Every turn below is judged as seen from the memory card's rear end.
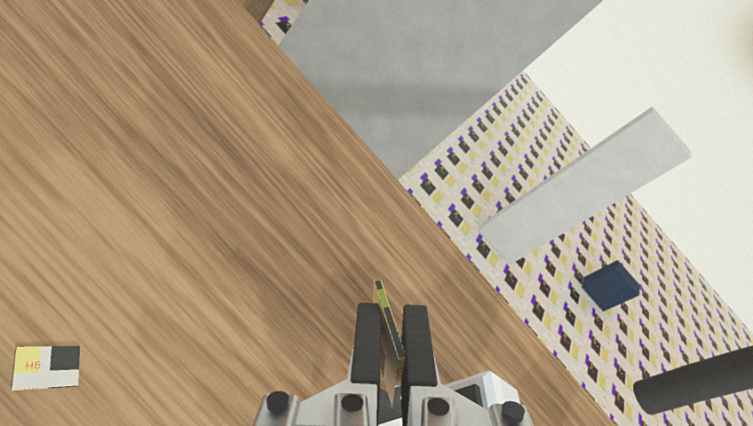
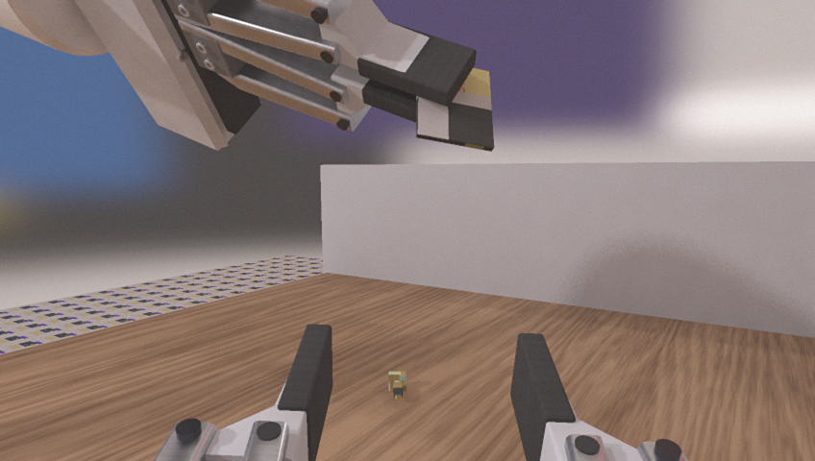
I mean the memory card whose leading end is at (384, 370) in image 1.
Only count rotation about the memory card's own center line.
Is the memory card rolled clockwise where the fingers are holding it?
No

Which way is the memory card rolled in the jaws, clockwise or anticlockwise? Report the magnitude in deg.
17° anticlockwise

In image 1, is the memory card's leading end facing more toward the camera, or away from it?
Away
